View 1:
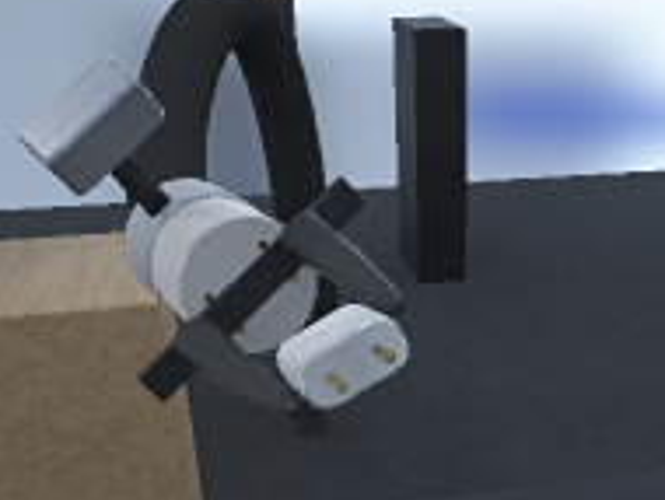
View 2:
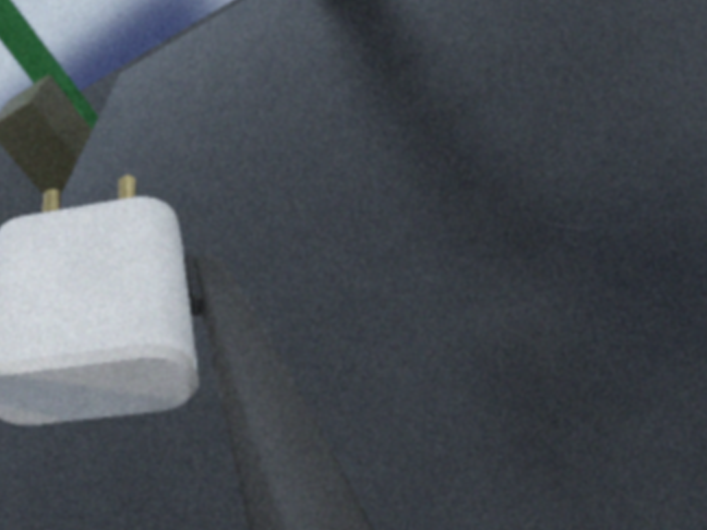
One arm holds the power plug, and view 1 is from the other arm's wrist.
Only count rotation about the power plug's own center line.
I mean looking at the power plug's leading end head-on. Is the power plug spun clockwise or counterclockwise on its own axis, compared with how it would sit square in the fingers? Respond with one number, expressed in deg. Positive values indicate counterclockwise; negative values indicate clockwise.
-14
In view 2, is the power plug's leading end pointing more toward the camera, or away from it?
away
